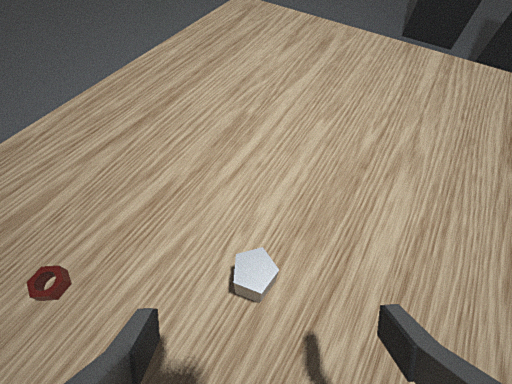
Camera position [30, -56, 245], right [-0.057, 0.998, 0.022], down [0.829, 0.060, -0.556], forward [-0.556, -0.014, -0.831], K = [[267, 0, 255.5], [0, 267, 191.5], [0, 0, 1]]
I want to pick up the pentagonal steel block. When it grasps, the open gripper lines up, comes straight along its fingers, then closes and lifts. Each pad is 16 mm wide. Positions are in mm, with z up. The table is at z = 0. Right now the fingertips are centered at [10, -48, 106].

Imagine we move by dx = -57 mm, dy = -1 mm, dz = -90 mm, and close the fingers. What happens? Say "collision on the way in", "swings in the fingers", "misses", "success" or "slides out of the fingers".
success

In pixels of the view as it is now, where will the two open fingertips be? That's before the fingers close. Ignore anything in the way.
[204, 266] and [323, 265]
